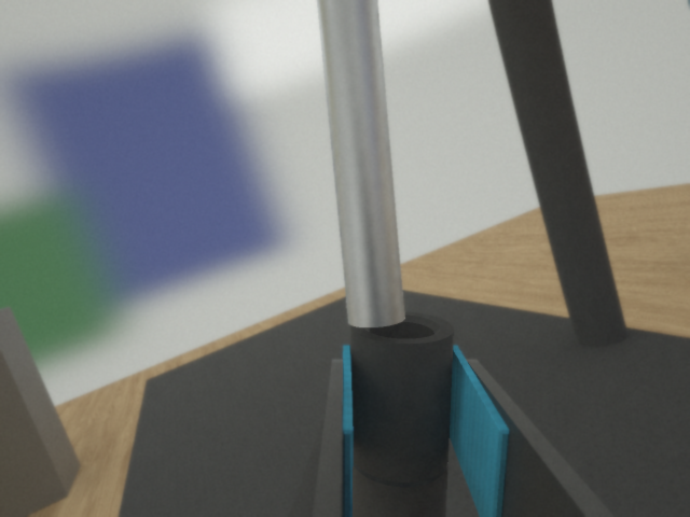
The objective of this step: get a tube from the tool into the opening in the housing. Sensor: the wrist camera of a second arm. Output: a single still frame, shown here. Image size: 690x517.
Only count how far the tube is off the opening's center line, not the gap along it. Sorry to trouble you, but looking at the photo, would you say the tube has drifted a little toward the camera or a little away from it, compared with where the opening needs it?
toward
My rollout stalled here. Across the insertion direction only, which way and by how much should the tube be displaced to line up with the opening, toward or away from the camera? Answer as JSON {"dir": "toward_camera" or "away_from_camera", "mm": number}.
{"dir": "away_from_camera", "mm": 7.3}
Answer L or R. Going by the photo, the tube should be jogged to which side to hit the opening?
R
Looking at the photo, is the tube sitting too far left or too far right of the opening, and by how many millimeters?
Too far left, 4.9 mm
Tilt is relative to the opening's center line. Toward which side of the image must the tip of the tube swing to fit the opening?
Left
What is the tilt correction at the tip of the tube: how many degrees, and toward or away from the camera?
3.1° away from the camera
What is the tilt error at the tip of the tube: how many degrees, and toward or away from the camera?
3.1° toward the camera
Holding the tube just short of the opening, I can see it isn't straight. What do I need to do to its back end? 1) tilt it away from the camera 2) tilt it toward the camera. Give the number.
2
